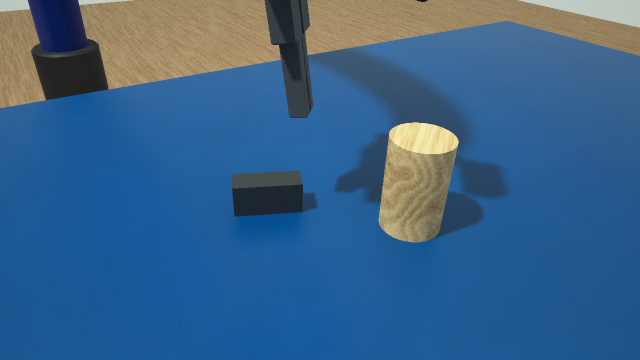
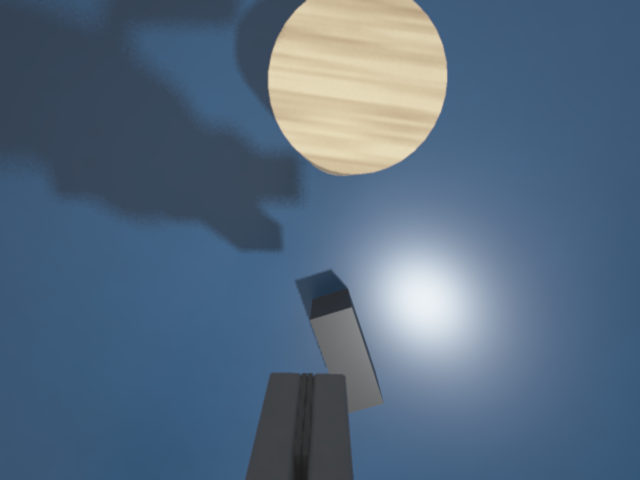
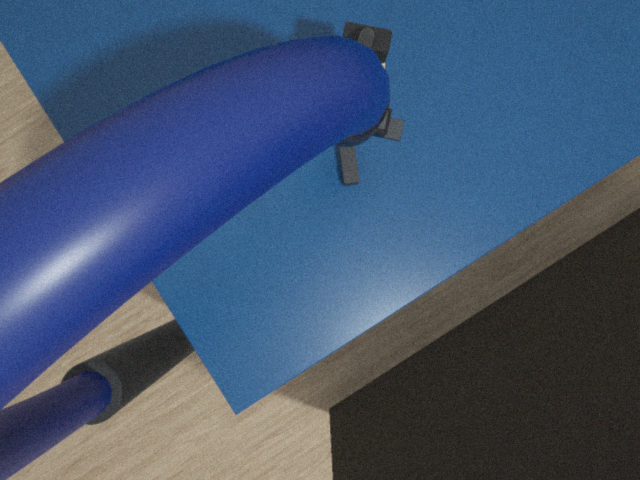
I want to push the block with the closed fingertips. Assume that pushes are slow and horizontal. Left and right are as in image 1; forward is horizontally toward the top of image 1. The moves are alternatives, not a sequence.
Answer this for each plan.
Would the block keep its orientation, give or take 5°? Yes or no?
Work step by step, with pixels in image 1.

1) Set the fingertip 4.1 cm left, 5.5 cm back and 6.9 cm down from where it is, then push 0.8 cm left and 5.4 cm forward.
Center of mass: (267, 193)
Path: (242, 225) to (242, 185)
Looking along the push, its line passes 2.1 cm left of the center of mass.
Pushing on the left turns it clockwise.
Answer: No

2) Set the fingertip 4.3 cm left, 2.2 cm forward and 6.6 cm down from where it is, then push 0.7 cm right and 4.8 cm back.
Center of mass: (267, 193)
Path: (253, 168) to (255, 199)
Looking along the push, its line passes 1.0 cm right of the center of mass.
Pushing on the right turns it counterclockwise.
Answer: No

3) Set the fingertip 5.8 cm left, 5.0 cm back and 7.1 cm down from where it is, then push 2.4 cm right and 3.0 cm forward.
Center of mass: (267, 193)
Path: (221, 223) to (258, 202)
The line of the push goes through the center of mass.
The fingertip meets that side 48° from head-on, so it slides along it, and the force ends up left of the center of mass.
That turns it clockwise.
Answer: No

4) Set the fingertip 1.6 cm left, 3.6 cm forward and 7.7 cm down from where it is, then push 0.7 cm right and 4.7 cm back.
Center of mass: (267, 193)
Path: (284, 171) to (289, 201)
Looking along the push, its line passes 1.8 cm left of the center of mass.
Pushing on the left turns it clockwise.
Answer: No

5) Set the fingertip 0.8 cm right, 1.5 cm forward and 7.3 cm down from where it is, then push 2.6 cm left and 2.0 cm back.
Center of mass: (267, 193)
Path: (310, 181) to (280, 193)
The line of the push goes through the center of mass.
The fingertip meets that side 60° from head-on, so it slides along it, and the force ends up left of the center of mass.
That turns it clockwise.
Answer: No

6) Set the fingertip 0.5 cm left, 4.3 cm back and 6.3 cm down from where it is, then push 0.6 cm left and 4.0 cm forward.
Center of mass: (267, 193)
Path: (292, 210) to (287, 182)
Looking along the push, its line passes 1.7 cm right of the center of mass.
Pushing on the right turns it counterclockwise.
Answer: No

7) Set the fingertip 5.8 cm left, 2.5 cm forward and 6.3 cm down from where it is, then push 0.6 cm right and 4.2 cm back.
Center of mass: (267, 193)
Path: (236, 163) to (236, 190)
Looking along the push, its line passes 2.5 cm right of the center of mass.
Pushing on the right turns it counterclockwise.
Answer: No

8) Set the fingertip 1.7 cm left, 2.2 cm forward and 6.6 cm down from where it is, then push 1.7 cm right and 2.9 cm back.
Center of mass: (267, 193)
Path: (283, 169) to (301, 187)
Looking along the push, its line passes 2.7 cm left of the center of mass.
Pushing on the left turns it clockwise.
Answer: No
